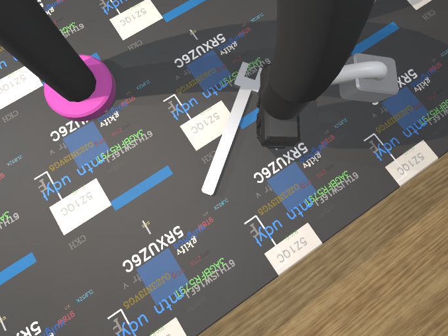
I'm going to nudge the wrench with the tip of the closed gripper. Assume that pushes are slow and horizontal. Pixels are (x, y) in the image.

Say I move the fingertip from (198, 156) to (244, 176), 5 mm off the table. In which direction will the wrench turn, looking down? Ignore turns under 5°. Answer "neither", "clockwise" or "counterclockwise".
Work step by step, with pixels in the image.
In the image, it goes mostly right.
The center of mass is at (233, 121).
The push's line passes below the center of mass.
Pushing right, below the center of mass, turns it counterclockwise.
Answer: counterclockwise
